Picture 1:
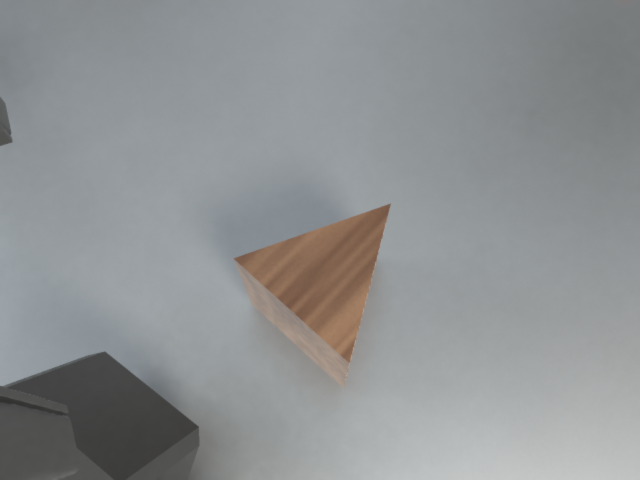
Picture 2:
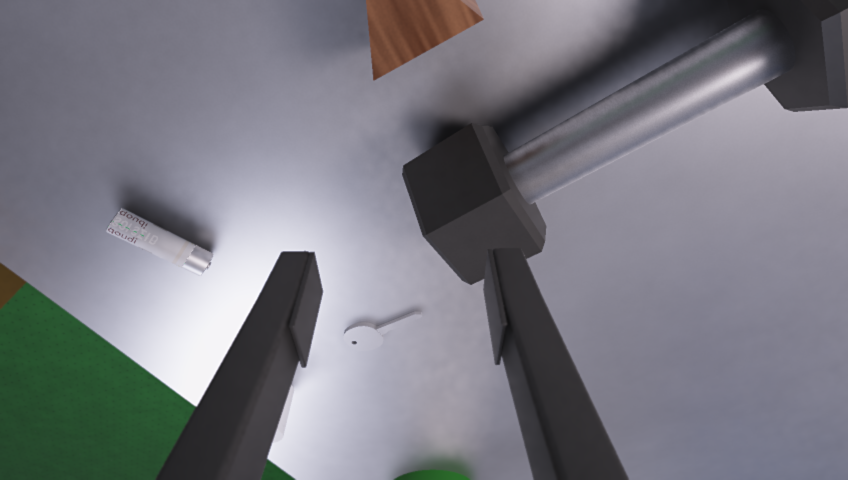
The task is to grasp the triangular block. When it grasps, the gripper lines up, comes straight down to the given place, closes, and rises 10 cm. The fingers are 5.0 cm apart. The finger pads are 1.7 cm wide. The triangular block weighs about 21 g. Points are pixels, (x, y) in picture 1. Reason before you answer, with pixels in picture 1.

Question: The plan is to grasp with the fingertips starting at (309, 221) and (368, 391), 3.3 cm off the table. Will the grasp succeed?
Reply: Way in: clear.
The fingers overlap it by 1.0 cm from their tips.
Width at the pads: 3.6 cm
Once gripped, the pads press on it head-on.
Weight: about 21 g
Center of mass: (324, 296), 0.5 cm horizontally from the middle of where it's gripped
The pads can hold that.
Answer: Yes
